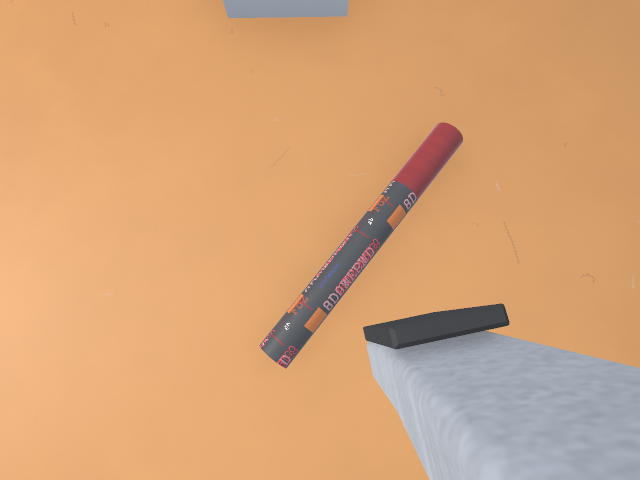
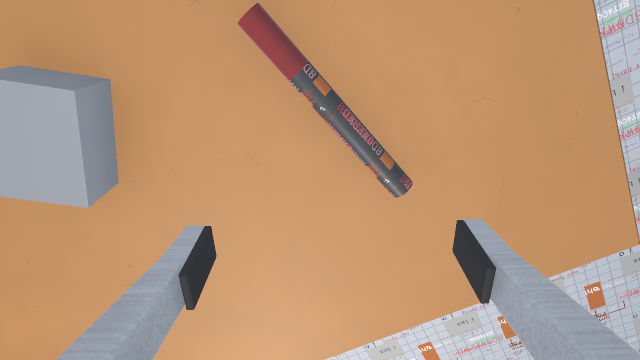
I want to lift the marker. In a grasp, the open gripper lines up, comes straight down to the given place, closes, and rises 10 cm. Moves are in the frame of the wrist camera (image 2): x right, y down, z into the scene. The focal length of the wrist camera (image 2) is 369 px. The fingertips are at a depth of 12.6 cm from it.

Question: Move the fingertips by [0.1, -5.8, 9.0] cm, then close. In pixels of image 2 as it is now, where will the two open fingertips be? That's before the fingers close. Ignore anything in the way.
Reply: [260, 116] and [400, 112]

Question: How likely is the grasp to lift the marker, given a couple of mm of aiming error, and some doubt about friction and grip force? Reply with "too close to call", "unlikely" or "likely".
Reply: unlikely
